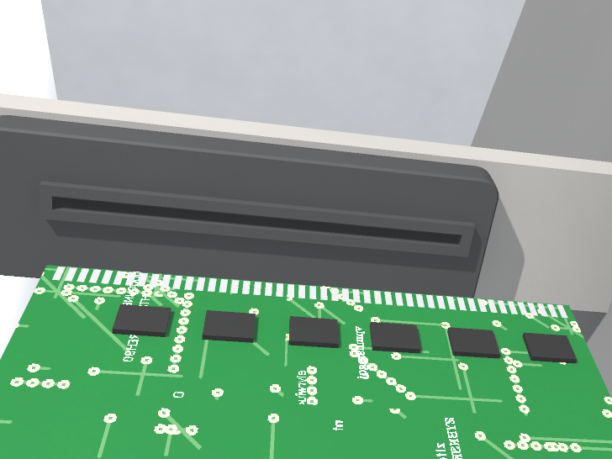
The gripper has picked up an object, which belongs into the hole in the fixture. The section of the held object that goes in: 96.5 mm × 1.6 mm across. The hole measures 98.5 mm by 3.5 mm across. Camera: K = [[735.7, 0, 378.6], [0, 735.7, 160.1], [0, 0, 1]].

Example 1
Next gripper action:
Swing the object's back end 6° toward the camera, pivoting on its leading end. Move the object 12.3 mm left and 10.3 mm away from the camera. Then guide it straight in.
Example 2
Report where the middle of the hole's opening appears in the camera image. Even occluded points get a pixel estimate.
(264, 222)
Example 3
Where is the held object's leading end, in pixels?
(321, 288)
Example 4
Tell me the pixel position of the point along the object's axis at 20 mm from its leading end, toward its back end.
(323, 369)
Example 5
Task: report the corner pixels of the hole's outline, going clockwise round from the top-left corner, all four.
(55, 196), (459, 234), (456, 246), (55, 209)
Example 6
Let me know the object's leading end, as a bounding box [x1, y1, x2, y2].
[62, 265, 556, 309]
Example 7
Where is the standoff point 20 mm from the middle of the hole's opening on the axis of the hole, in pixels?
(260, 267)
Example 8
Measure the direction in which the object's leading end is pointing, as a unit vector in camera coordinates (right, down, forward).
[-0.08, -0.50, 0.86]
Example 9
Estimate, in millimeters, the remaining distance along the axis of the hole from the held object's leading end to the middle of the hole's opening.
43.5 mm
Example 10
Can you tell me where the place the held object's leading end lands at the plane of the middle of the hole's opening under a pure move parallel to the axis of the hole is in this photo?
(317, 186)
